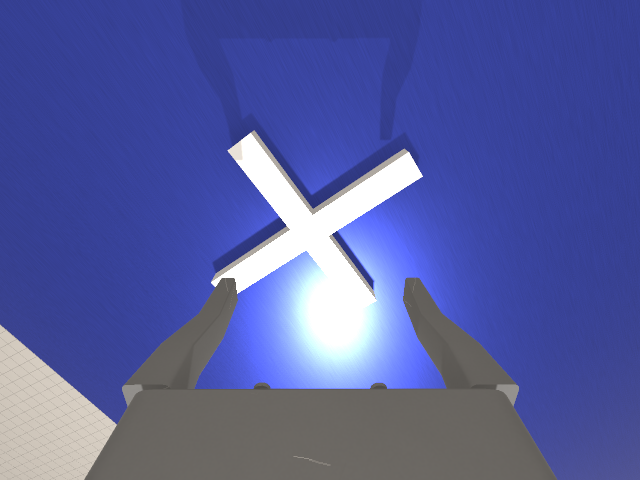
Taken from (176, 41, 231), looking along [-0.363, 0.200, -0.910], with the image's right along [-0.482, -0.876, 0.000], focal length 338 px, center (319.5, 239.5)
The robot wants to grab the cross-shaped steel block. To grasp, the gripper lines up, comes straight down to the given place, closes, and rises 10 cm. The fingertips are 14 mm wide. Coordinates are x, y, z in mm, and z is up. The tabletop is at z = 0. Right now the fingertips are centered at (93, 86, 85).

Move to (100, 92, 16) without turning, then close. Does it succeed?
No

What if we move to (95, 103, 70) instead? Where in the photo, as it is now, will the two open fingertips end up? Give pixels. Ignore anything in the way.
(216, 286) and (369, 285)

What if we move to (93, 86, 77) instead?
(239, 281) and (400, 281)

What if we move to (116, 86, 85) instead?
(211, 255) and (386, 255)

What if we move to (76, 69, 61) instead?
(287, 277) and (433, 277)

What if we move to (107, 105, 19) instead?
(223, 233) and (348, 232)

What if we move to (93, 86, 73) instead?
(241, 278) and (399, 277)

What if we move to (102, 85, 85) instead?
(228, 275) and (399, 274)

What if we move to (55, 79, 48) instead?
(293, 298) and (425, 298)
